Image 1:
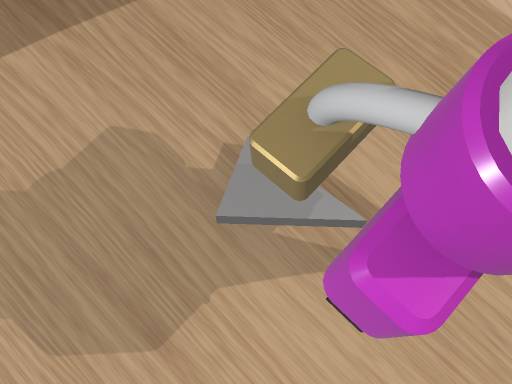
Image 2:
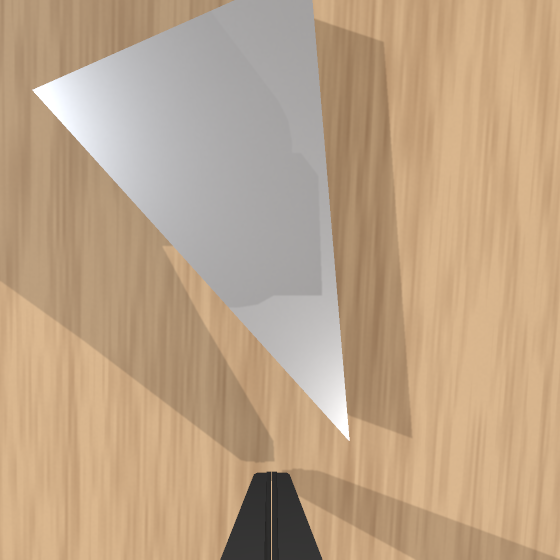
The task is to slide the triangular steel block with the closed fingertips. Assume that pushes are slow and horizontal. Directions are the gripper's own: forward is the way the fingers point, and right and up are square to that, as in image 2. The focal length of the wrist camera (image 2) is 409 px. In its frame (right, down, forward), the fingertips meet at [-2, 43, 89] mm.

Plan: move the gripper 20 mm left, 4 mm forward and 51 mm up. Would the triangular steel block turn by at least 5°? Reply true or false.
false

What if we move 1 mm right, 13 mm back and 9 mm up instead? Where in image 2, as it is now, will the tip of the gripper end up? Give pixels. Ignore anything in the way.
[276, 479]
